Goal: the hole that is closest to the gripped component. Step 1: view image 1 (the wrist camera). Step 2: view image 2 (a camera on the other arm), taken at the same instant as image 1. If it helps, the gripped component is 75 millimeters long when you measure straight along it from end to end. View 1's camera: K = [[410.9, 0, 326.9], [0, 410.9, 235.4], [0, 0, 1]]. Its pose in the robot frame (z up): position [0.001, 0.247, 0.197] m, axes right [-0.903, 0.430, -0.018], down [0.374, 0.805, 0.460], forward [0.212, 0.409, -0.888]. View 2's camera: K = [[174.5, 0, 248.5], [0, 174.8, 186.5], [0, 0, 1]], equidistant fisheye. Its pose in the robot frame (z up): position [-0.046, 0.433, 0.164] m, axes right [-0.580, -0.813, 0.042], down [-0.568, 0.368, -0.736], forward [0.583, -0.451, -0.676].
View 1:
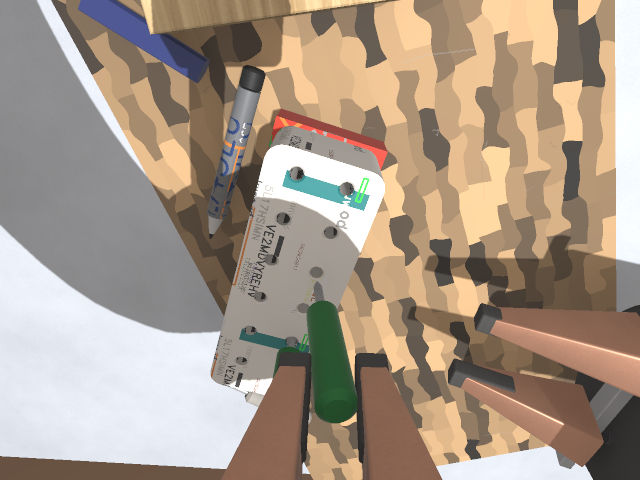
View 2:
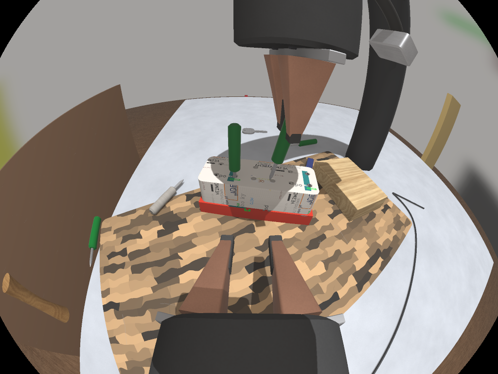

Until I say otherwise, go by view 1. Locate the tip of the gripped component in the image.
[316, 281]
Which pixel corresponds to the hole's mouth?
[316, 273]
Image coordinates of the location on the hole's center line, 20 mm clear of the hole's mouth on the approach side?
[314, 301]
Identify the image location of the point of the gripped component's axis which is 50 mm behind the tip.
[328, 353]
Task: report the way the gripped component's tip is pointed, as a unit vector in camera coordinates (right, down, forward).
[-0.10, -0.35, 0.93]
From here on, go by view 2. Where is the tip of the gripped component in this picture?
[269, 179]
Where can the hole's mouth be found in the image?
[272, 180]
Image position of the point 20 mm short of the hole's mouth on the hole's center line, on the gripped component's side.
[275, 164]
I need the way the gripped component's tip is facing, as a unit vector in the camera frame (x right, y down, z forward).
[-0.18, 0.66, 0.73]
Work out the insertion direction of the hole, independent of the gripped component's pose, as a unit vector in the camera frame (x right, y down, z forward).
[-0.04, 0.74, 0.68]
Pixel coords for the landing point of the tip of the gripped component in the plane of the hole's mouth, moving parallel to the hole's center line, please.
[269, 180]
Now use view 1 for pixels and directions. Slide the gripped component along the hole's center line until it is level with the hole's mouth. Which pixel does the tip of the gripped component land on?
[317, 280]
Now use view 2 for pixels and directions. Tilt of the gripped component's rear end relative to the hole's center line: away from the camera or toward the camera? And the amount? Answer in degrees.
Toward, 3°
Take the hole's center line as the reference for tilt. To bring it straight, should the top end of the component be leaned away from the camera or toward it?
Lean it 3 degrees away from the camera.
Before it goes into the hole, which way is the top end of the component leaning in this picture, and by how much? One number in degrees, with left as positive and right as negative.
-9°
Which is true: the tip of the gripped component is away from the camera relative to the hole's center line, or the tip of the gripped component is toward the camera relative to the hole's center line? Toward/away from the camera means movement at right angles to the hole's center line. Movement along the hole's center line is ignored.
Toward
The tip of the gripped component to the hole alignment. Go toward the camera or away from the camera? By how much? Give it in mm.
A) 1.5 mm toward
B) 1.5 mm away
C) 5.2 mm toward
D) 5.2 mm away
B
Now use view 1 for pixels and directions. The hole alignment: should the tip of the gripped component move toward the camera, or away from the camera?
Toward
